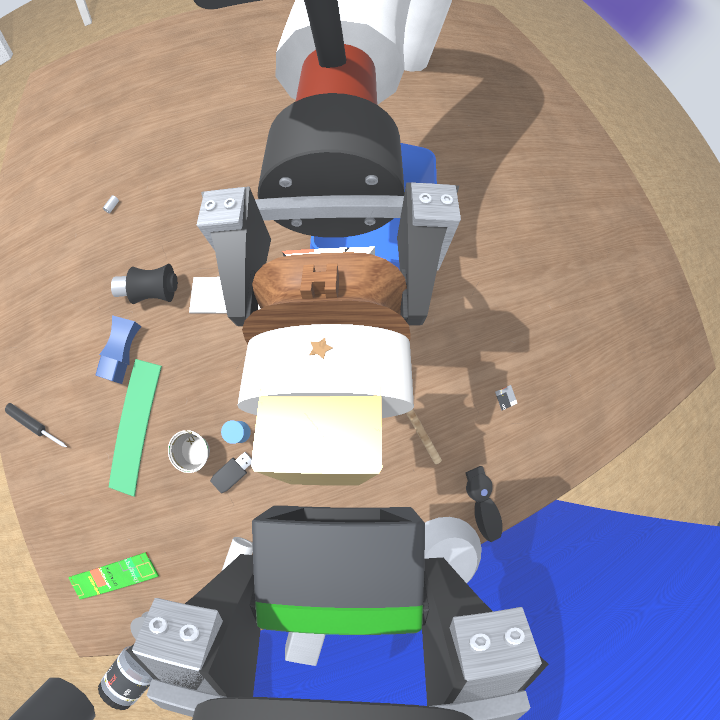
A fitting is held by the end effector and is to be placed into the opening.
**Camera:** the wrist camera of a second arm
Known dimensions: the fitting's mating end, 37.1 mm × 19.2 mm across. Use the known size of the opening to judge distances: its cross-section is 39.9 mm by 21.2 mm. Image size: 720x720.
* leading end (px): (319, 479)
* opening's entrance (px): (339, 514)
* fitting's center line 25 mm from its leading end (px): (323, 403)
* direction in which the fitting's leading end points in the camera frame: [-0.01, 0.87, -0.49]
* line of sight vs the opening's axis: 79°
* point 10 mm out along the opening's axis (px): (339, 482)
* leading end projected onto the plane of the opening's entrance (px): (319, 513)
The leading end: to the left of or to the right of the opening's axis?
left
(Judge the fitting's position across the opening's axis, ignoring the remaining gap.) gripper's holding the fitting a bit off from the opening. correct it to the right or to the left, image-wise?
to the right
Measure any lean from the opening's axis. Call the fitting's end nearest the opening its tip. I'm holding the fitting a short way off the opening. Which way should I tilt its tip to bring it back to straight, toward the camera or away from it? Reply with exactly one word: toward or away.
away
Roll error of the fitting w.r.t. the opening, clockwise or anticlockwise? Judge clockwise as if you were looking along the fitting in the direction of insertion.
clockwise
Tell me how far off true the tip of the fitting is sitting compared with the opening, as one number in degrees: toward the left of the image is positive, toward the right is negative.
2°
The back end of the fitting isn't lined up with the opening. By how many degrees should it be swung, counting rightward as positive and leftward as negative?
-2°
